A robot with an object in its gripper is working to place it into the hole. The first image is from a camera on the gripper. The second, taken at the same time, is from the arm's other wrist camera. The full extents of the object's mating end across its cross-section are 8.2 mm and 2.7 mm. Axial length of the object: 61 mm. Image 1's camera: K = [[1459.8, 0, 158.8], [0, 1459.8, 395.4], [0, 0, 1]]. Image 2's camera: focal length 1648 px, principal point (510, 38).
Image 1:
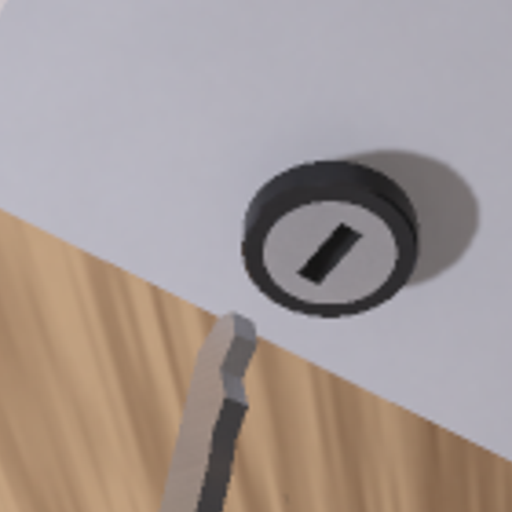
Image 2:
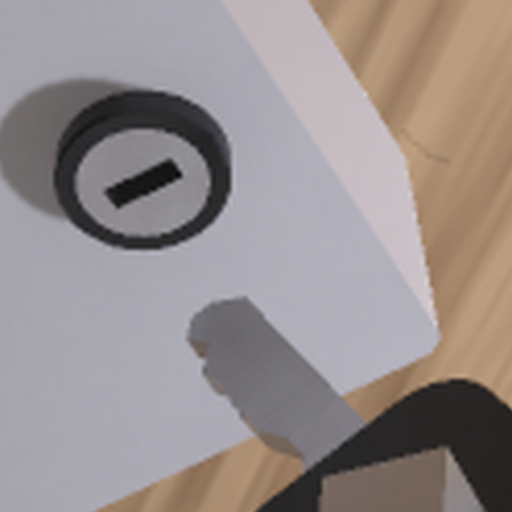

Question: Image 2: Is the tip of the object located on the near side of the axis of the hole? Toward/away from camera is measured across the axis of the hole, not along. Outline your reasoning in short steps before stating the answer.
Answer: Image 2: tip at (208, 318), hole at (143, 183)
Image 1: tip at (236, 319), hole at (329, 254)
Let g be the gap along the axis, d the offset away from image 2's camera, and s the offset to the right in image 2
s ≈ 6.9 mm
In image 2 it looks 13.8 mm out along the axis: 0.59 g + 0.81 d - 0.03 s = 13.8
In image 1 it looks 6.5 mm out along the axis: 0.63 g - 0.7 d + 0.33 s = 6.5
Solving: g = 14.3 mm, d = 6.9 mm
=> no

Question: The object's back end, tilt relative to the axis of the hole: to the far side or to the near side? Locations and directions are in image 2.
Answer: near side

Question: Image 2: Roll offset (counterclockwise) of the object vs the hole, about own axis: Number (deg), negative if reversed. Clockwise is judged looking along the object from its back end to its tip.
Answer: -4
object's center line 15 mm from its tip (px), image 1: (203, 457)
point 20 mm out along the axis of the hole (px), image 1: (327, 383)
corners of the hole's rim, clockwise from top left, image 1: (340, 222), (363, 234), (318, 285), (296, 273)
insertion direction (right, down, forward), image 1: [0.09, -0.70, 0.71]
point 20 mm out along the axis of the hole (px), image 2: (139, 303)
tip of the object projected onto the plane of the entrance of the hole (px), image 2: (206, 233)
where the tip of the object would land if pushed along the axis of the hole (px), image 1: (243, 230)

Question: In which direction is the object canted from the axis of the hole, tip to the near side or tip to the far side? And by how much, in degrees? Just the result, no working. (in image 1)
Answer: 23° to the near side

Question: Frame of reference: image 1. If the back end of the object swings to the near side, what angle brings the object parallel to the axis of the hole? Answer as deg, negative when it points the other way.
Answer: 23
